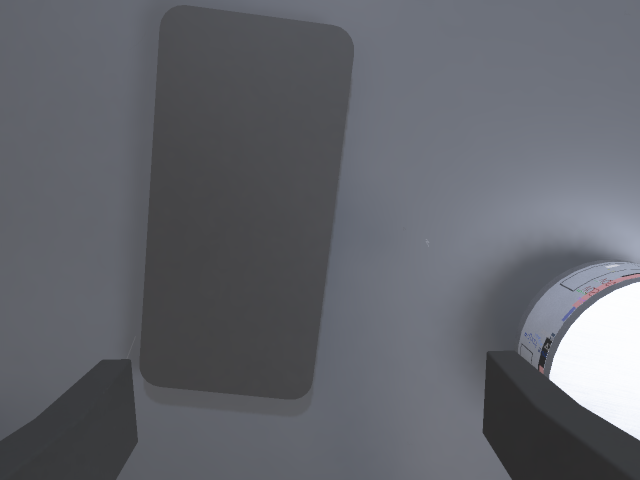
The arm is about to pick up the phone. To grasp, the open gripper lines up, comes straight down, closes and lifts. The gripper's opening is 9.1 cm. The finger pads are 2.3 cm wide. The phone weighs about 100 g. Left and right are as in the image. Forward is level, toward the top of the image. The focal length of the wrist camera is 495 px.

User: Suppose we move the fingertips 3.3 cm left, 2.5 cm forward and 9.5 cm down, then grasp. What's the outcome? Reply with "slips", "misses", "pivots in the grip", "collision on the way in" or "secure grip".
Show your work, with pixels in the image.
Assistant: Open fingertips: (129, 240) and (338, 236)
Their height above the table: 0.6 cm
Way in: clear.
The fingers overlap it by 0.3 cm from their tips.
Width at the pads: 8.1 cm
Once gripped, the pads press on it about 5° from head-on.
Weight: about 100 g
Center of mass: (242, 215), 1.0 cm horizontally from the middle of where it's gripped
The pads can hold that.
Answer: secure grip

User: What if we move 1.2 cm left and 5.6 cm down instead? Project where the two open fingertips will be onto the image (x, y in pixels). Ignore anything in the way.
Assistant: (154, 325) and (399, 320)

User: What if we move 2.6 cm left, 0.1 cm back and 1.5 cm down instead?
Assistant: (62, 378) and (377, 370)

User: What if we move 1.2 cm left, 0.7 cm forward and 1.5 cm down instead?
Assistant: (109, 351) and (427, 344)
